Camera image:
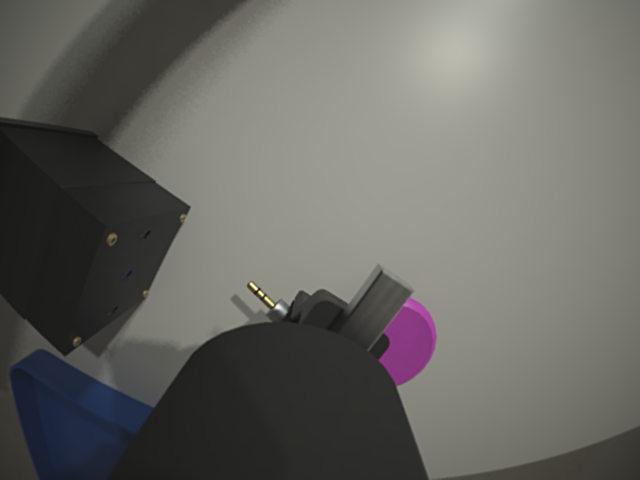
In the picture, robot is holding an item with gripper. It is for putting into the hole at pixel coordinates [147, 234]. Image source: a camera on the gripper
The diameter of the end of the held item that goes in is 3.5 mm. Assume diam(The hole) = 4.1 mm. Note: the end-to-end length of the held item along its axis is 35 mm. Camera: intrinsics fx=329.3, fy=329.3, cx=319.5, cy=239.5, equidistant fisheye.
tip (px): (248, 283)
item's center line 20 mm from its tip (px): (284, 316)
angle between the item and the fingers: 86 deg
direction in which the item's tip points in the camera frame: [-0.71, -0.70, -0.05]
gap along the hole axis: 43.8 mm
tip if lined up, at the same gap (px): (239, 297)
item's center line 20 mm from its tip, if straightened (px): (290, 309)
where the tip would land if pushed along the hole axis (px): (163, 224)
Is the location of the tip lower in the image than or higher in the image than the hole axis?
higher
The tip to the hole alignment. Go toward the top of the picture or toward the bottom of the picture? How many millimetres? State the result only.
down, 7.0 mm
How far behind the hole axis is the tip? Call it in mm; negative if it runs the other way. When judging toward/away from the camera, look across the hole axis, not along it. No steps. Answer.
9.5
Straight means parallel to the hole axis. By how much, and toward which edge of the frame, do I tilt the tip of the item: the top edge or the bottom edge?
12° toward the bottom edge
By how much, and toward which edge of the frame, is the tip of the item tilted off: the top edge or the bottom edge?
12° toward the top edge
